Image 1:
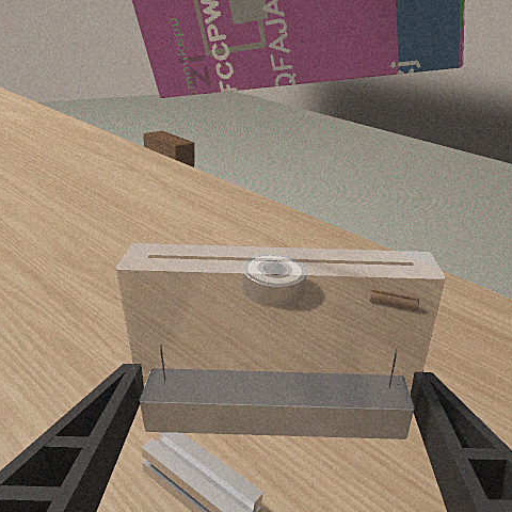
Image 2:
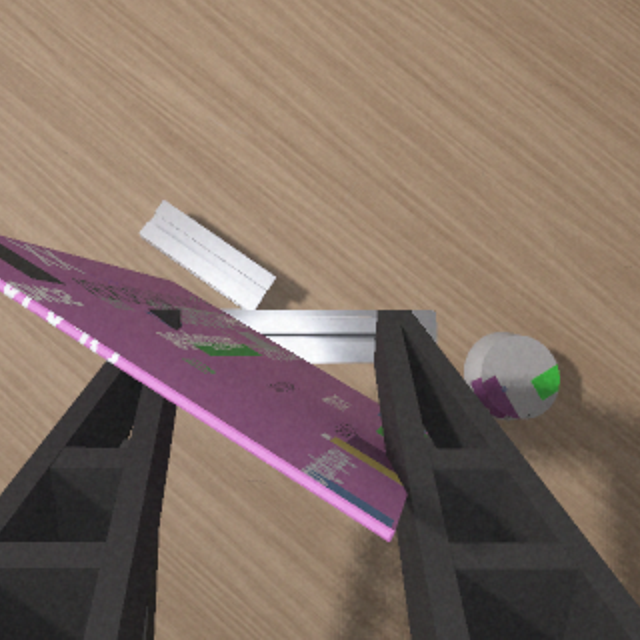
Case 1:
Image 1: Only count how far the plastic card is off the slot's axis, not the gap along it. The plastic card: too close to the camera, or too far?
Too close

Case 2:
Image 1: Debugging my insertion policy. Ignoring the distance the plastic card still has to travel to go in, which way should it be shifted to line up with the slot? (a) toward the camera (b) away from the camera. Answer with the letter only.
b

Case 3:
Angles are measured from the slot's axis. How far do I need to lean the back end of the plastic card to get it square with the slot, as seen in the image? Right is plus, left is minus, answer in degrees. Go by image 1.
11°

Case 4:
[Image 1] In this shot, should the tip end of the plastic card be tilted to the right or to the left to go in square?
It should be tilted to the left.
